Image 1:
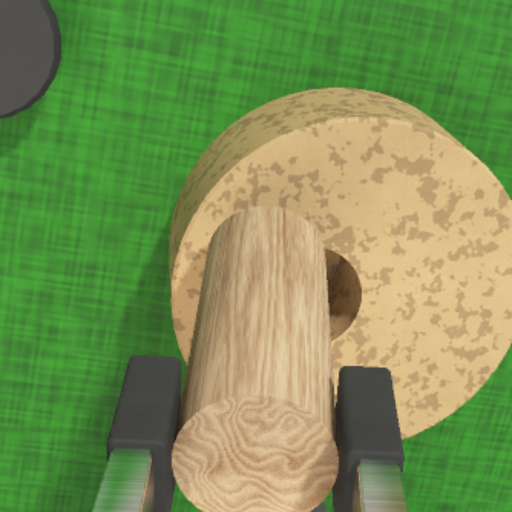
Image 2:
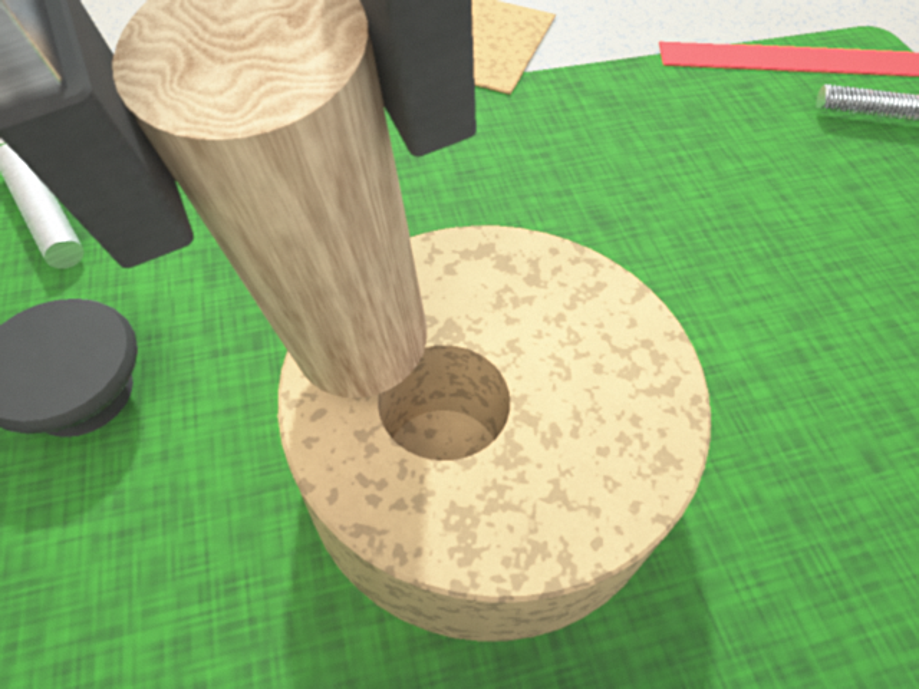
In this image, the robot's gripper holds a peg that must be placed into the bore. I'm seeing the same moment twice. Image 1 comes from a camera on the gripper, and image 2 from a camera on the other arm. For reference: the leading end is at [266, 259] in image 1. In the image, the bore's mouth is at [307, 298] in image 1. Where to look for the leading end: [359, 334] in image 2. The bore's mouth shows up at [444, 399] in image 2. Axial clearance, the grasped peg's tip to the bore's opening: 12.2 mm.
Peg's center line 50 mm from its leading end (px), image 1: [260, 372]
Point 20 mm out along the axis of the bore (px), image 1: [319, 330]
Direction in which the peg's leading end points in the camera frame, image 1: [0.00, -0.43, 0.90]
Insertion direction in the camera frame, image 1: [-0.13, -0.33, 0.93]
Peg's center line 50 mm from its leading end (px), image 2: [302, 193]
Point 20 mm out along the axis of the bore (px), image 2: [445, 351]
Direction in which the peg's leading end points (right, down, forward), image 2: [0.05, 0.43, 0.90]
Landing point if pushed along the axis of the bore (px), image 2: [364, 364]
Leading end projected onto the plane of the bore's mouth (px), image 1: [261, 242]

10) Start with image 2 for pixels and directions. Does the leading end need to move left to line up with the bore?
No

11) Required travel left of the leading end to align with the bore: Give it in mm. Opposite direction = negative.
-18.0

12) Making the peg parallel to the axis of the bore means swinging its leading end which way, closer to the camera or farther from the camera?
Closer

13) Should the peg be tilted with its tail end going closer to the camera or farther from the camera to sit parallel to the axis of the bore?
Farther

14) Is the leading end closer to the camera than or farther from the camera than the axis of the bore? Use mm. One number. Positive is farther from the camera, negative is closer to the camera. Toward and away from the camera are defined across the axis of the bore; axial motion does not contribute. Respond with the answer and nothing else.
+11.7

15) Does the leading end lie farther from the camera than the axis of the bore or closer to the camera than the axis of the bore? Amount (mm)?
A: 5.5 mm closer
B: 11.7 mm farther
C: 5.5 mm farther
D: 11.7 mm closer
B

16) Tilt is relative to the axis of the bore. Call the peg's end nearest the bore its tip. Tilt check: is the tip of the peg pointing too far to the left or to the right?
right

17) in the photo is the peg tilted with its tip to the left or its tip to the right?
right

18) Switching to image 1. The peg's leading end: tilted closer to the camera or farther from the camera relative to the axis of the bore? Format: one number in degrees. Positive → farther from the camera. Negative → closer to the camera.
-3

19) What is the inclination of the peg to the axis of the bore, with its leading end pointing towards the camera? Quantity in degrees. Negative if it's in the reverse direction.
+3
